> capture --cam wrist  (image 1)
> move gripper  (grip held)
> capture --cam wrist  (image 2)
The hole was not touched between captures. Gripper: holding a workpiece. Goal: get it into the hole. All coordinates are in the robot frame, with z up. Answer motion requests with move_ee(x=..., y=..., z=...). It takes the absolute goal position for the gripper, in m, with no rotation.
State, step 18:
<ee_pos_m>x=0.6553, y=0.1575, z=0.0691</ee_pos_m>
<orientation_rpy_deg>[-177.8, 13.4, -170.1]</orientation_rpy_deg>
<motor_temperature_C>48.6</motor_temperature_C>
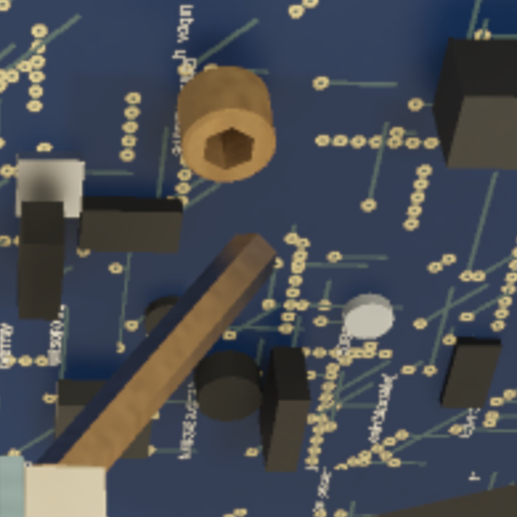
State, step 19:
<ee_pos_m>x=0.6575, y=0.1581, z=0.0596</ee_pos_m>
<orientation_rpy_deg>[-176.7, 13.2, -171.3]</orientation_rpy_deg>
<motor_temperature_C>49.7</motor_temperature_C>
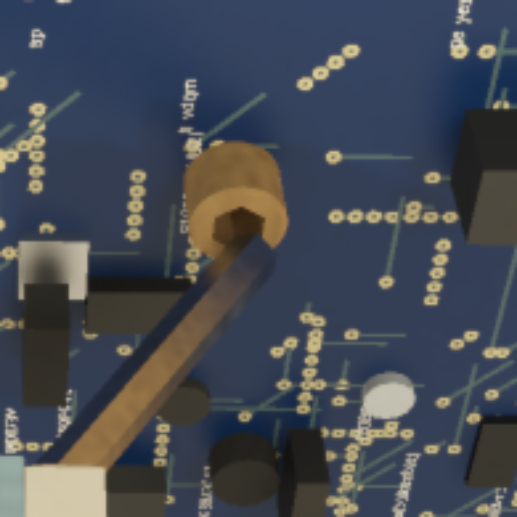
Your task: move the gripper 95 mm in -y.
move_ee(x=0.6575, y=0.0631, z=0.0596)

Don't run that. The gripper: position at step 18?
x=0.6553, y=0.1575, z=0.0691

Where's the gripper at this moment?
x=0.6575, y=0.1581, z=0.0596
